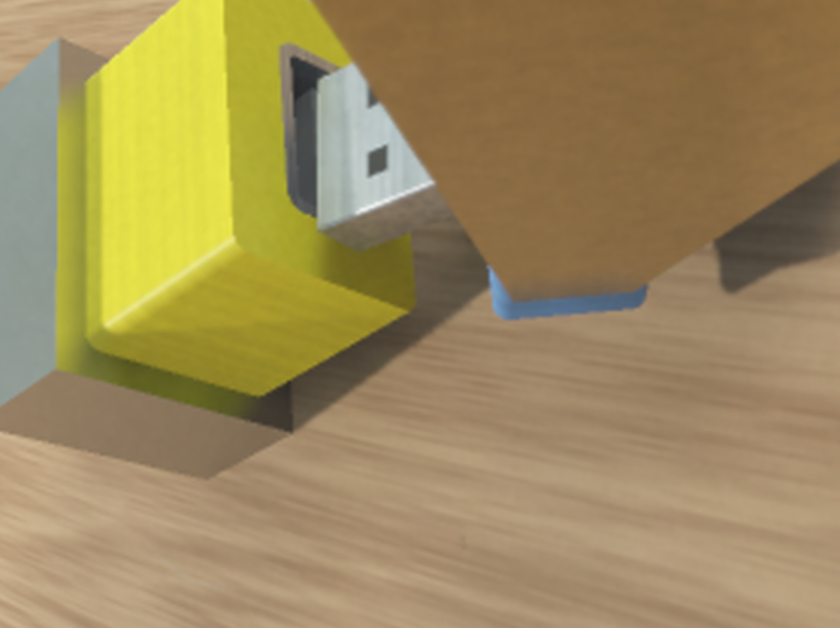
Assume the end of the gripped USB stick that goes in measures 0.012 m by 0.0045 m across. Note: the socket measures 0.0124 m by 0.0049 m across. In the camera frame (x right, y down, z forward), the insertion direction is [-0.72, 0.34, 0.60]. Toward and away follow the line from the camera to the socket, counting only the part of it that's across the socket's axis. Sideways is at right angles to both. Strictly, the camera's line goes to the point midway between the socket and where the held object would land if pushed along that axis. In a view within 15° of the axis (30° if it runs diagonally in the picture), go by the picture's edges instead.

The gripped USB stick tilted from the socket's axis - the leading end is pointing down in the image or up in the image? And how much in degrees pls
9° up

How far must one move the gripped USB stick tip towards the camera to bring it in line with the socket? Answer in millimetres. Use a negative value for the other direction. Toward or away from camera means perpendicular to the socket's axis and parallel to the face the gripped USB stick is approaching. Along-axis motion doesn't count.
-3

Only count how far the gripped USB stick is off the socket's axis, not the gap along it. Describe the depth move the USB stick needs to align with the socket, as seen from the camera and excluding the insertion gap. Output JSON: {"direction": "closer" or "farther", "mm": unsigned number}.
{"direction": "farther", "mm": 3}

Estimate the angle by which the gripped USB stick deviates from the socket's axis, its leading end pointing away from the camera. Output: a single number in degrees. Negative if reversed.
-2

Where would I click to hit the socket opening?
[320, 136]

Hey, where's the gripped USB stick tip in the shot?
[337, 166]

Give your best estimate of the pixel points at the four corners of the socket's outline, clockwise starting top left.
[289, 53], [340, 78], [351, 220], [298, 199]

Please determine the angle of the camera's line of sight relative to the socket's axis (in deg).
52

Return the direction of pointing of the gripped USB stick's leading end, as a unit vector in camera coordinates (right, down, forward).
[-0.81, 0.22, 0.54]

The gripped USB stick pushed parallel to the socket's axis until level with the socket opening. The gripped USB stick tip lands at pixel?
[316, 180]

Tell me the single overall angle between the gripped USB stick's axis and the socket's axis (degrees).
9
